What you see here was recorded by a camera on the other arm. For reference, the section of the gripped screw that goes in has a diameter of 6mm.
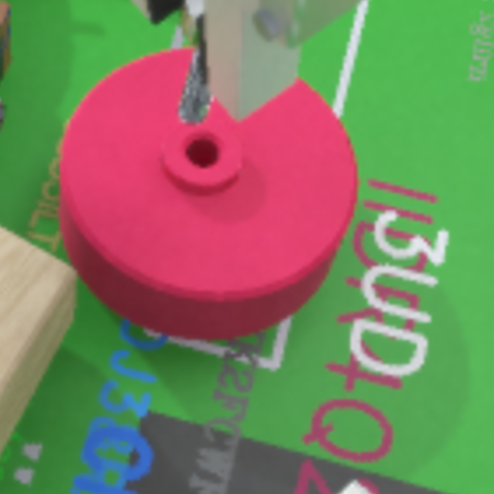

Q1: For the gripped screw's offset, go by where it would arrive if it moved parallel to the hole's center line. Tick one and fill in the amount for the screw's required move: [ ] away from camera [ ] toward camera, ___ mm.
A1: Away from camera, 6.6 mm

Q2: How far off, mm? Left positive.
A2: 3.9 mm

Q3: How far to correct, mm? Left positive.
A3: -3.9 mm
